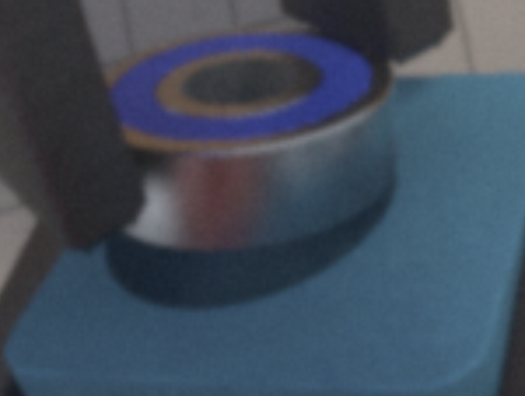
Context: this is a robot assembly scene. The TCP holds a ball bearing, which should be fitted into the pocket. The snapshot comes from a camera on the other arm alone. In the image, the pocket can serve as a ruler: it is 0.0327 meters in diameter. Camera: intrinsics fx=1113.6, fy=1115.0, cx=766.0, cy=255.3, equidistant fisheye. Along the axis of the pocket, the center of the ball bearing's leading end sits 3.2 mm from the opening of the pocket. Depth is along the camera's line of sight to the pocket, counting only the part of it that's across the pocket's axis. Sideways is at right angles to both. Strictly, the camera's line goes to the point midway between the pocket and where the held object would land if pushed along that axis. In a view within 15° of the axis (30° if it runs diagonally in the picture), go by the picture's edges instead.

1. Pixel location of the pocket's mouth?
(247, 205)

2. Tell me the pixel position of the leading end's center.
(247, 168)

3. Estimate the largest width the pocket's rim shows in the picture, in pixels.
304 px

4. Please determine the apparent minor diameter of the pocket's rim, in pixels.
166 px

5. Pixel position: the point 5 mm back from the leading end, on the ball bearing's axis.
(242, 124)

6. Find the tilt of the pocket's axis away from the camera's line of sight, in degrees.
58°

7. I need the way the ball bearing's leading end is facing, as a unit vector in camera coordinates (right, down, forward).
[-0.12, 0.85, 0.51]

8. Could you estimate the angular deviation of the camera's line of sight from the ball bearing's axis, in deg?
64°

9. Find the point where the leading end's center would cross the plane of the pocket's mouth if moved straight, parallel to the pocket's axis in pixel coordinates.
(254, 193)

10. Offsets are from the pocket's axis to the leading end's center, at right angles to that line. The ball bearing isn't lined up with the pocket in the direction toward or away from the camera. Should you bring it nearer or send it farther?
Nearer

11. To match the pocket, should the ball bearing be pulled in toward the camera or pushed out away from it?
Pulled in

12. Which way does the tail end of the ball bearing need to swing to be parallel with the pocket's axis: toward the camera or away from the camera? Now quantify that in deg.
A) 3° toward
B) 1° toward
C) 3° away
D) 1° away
A

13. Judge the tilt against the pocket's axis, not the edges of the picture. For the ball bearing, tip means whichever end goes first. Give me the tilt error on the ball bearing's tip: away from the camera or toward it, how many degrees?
Toward the camera, 3°

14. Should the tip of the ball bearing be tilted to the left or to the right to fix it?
The tip should be tilted to the right.

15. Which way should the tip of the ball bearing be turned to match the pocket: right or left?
Right

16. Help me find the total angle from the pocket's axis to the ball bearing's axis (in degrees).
11°
